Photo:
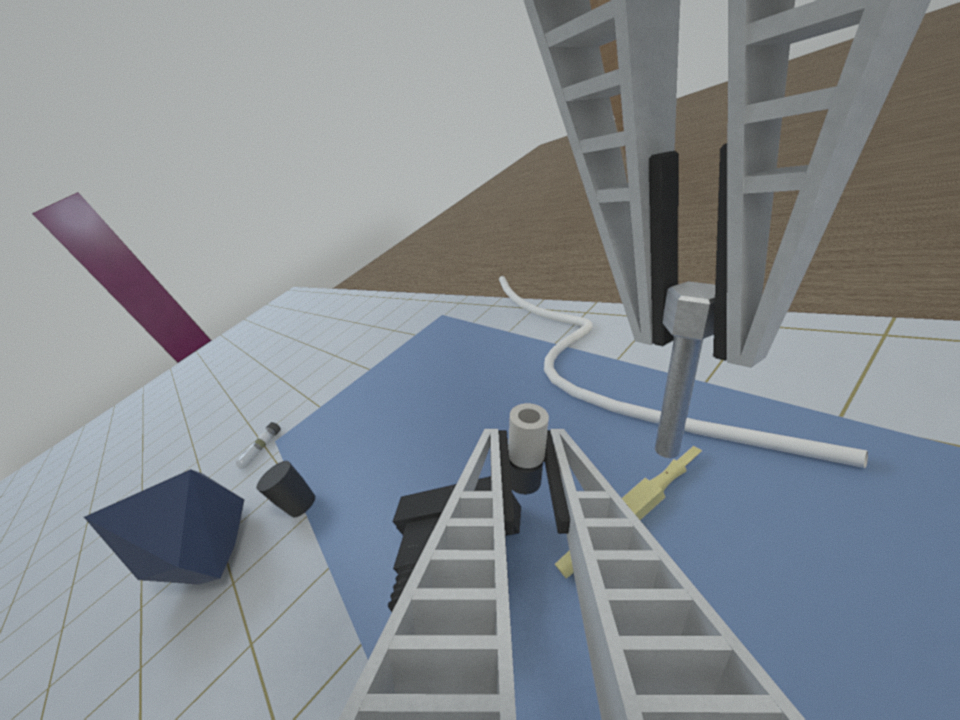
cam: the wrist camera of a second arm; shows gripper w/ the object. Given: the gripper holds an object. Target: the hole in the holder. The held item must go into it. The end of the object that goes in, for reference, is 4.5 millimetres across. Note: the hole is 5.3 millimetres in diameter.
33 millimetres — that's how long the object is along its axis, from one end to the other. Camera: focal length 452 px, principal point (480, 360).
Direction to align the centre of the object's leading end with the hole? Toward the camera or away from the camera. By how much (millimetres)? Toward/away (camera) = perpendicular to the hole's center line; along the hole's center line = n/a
away, 9.4 mm
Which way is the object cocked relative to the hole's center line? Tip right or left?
right
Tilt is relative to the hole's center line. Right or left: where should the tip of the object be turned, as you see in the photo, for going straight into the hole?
left
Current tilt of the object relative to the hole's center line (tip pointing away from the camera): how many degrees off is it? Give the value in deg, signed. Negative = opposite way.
-3
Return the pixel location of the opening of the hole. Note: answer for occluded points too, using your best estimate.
(529, 415)
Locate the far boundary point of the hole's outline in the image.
(531, 408)
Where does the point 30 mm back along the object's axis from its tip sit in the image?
(694, 305)
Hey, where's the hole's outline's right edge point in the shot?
(540, 418)
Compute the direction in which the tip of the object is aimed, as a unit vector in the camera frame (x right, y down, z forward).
[0.06, 0.87, 0.50]
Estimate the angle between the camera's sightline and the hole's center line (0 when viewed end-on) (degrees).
49°
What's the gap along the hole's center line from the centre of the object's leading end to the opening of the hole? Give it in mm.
7.1 mm
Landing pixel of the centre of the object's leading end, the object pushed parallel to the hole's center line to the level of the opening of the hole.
(658, 475)
